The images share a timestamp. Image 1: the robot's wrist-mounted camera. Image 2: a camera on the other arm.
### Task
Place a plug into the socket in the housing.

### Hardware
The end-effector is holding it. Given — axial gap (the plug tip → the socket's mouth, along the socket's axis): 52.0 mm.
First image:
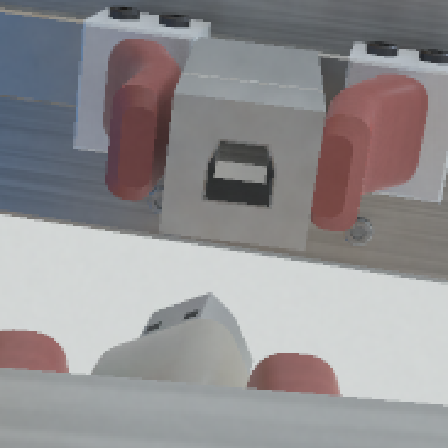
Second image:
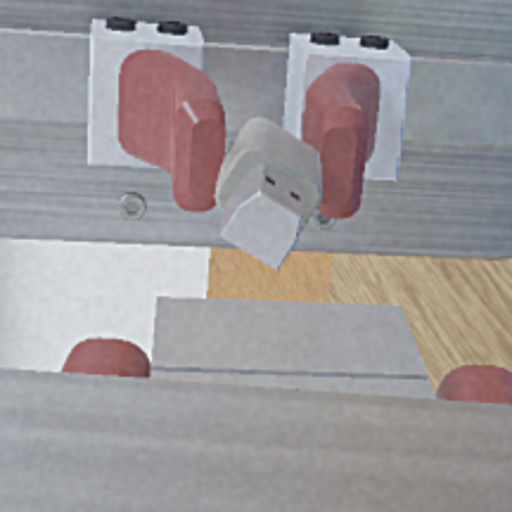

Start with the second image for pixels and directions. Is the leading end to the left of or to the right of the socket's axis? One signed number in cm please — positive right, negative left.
0.2

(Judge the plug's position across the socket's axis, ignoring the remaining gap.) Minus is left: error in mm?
2 mm

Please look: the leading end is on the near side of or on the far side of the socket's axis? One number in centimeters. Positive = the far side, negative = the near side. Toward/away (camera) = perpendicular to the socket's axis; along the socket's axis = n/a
0.2

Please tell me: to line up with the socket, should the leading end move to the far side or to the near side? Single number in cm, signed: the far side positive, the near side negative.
-0.2

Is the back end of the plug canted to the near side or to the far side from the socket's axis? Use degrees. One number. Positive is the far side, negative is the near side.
-1

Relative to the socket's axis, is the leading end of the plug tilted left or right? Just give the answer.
Left

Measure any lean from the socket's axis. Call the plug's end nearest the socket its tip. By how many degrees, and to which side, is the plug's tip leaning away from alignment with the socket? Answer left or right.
5 degrees, left

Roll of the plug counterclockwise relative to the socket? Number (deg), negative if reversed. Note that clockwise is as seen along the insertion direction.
29
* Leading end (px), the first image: (197, 337)
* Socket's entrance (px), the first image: (240, 173)
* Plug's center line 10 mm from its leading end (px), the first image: (180, 376)
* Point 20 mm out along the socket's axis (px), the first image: (234, 218)
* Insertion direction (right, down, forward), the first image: [0.07, -0.38, 0.92]
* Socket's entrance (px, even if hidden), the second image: (272, 407)
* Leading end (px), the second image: (264, 229)
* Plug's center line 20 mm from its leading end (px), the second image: (270, 177)
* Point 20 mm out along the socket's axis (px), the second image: (261, 313)
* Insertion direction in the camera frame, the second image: [0.07, 0.42, -0.91]
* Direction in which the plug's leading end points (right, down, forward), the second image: [-0.01, 0.44, -0.90]
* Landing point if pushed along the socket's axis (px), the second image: (295, 431)
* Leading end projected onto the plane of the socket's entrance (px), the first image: (223, 188)

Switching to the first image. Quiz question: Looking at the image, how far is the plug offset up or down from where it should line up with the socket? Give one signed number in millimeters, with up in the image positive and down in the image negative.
-2 mm

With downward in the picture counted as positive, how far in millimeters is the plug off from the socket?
+2 mm
